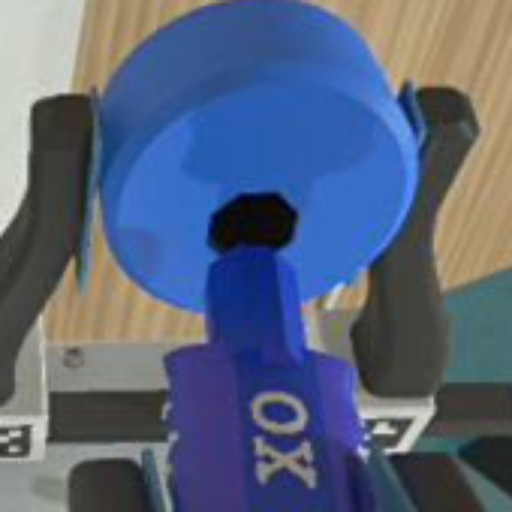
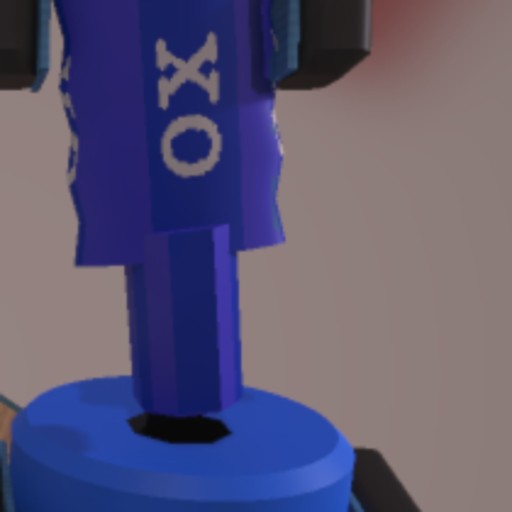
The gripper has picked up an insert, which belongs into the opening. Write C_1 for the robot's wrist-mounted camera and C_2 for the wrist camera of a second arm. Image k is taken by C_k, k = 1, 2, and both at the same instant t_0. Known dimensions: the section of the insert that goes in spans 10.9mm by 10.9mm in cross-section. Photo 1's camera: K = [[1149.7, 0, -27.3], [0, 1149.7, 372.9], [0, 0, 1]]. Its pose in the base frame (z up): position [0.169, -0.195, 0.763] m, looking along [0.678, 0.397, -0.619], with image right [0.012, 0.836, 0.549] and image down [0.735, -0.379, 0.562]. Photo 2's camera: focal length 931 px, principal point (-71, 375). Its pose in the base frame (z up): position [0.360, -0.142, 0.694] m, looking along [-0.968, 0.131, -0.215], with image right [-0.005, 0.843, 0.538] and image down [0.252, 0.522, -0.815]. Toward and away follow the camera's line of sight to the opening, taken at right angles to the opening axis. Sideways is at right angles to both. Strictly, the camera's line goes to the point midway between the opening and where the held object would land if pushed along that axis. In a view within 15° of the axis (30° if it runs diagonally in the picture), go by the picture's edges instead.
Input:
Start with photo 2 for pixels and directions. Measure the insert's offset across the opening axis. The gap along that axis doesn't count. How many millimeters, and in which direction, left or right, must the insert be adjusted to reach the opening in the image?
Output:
0.7 mm, left

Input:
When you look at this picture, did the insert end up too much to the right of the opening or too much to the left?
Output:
right

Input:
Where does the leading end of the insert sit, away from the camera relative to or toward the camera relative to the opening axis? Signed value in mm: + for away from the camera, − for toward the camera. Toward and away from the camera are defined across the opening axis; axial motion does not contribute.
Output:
-4.5

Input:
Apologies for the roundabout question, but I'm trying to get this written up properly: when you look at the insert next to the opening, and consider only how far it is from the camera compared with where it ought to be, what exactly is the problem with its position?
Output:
It's too close to the camera

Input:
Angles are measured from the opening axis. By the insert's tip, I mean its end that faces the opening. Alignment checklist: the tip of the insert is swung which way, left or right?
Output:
right

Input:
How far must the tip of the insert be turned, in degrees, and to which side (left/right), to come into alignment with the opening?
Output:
7.3 degrees, left

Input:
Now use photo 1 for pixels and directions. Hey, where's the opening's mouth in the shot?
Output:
(251, 228)

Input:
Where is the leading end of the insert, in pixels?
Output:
(248, 279)

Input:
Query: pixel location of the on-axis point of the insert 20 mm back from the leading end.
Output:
(259, 387)

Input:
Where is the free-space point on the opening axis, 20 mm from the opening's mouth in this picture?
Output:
(283, 334)

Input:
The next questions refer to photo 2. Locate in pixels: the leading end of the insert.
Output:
(187, 400)

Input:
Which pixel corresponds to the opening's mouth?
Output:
(178, 426)

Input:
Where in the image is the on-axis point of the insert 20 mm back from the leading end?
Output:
(177, 219)

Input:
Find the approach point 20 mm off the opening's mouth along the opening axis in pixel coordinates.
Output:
(192, 256)

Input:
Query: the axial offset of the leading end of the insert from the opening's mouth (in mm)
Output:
4.7 mm

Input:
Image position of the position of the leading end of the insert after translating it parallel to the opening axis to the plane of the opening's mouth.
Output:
(183, 440)

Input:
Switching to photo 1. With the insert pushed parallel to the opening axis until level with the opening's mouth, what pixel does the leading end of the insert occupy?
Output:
(242, 256)

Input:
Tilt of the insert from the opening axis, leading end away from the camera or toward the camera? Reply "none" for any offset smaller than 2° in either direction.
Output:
away

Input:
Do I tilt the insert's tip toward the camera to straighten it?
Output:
Yes.

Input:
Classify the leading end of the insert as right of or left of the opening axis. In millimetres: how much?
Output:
left, 2.1 mm

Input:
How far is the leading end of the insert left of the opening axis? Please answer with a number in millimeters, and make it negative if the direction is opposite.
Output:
2.1
